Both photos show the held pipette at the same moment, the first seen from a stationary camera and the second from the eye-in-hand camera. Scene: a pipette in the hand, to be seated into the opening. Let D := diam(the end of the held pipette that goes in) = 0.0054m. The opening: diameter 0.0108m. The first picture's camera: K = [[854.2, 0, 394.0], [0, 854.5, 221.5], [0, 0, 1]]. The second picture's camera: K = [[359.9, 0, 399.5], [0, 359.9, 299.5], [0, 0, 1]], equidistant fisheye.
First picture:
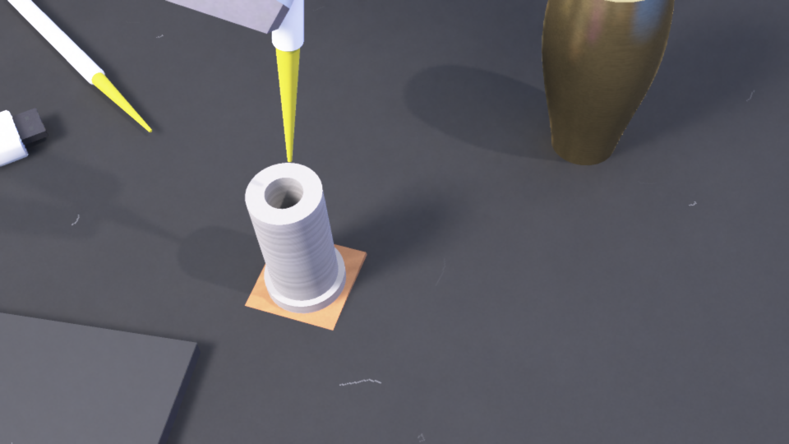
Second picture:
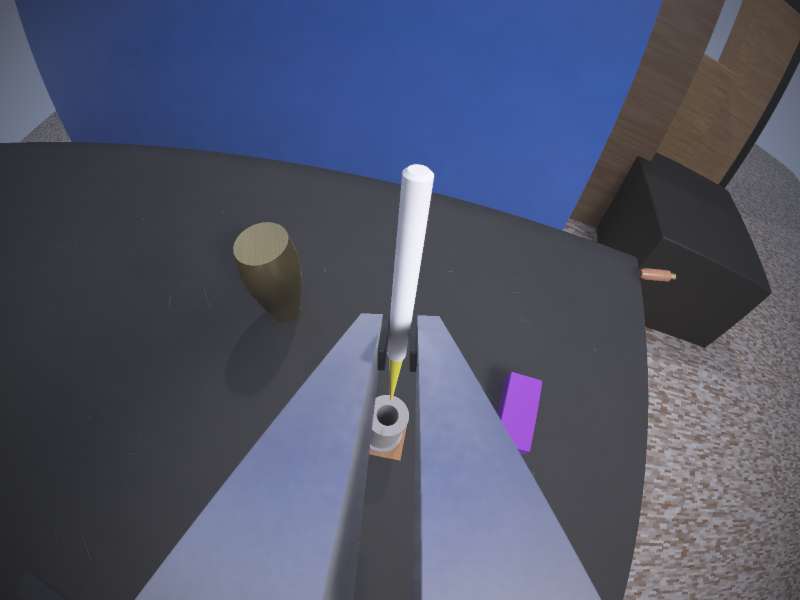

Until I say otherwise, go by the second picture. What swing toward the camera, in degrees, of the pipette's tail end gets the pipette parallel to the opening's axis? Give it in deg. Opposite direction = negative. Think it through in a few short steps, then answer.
Tip at (391, 399)
50 mm back along its center line: (398, 337)
If it were straight, that would be at (406, 355)
The difference has a component of 15.0 px away from the camera
At about 2.7 px/mm, that's 15.0 / 2.7 = 5.6 mm
Its tail end leans asin(5.6 / 50) = 6° that way, so its tip points toward the camera
Final answer: 6
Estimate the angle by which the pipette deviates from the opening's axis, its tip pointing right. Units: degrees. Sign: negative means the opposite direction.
5
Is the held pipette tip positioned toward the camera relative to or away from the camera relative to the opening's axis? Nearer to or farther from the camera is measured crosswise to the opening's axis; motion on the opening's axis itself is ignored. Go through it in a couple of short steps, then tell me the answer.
The second picture: tip at (391, 399), opening at (387, 415)
The first picture: tip at (289, 160), opening at (283, 193)
Let g be the gap along the axis, d the offset away from the second picture's camera, and s the offset to the right in the second picture
s ≈ -1.1 mm
In the second picture it looks 7.4 mm out along the axis: 0.26 g + 0.97 d + 0.01 s = 7.4
In the first picture it looks 7.7 mm out along the axis: 0.62 g - 0.53 d - 0.57 s = 7.7
Solving: g = 14.6 mm, d = 3.7 mm
Final answer: Away
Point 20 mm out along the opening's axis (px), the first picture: (271, 144)
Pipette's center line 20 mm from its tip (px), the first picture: (288, 105)
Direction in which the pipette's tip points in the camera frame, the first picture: [-0.09, 0.60, 0.79]
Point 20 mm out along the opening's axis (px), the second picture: (391, 404)
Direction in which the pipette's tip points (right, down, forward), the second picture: [-0.07, 0.64, 0.76]
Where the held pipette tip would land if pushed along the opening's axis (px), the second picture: (388, 407)
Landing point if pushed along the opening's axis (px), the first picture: (298, 194)
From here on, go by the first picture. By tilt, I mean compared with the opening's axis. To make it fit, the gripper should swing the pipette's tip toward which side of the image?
Right
